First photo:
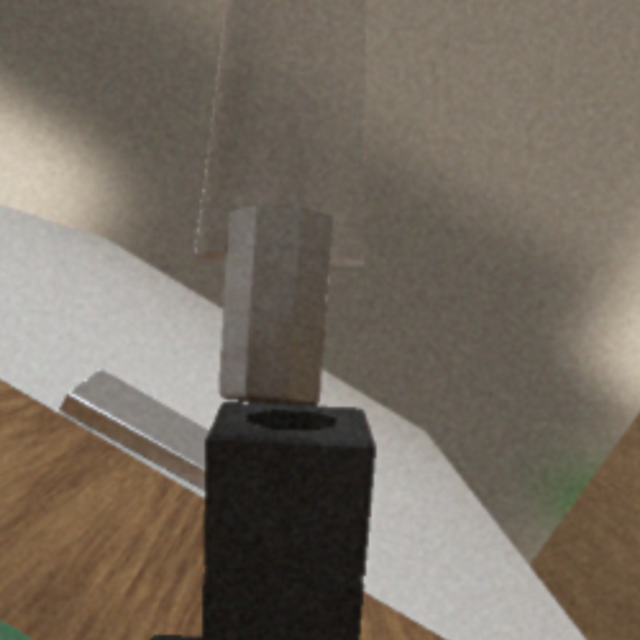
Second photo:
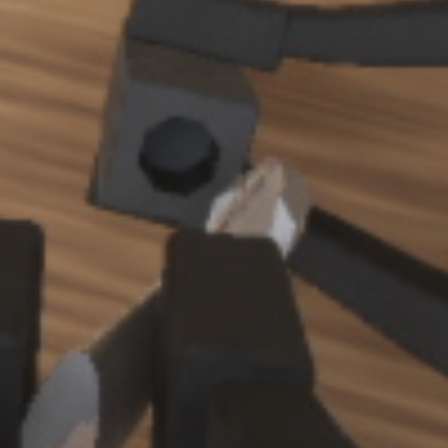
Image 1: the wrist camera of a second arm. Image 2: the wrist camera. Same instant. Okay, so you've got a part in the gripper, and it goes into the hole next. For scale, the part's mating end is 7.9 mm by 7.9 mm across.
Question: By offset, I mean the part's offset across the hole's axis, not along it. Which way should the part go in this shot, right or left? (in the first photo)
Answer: It should go right.
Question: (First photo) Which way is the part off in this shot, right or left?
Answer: It's off to the left.
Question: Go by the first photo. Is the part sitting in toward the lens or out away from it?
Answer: in
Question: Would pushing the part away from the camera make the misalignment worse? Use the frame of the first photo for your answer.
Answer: No
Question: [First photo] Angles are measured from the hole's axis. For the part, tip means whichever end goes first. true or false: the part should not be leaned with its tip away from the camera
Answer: false
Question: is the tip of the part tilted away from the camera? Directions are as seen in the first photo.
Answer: no
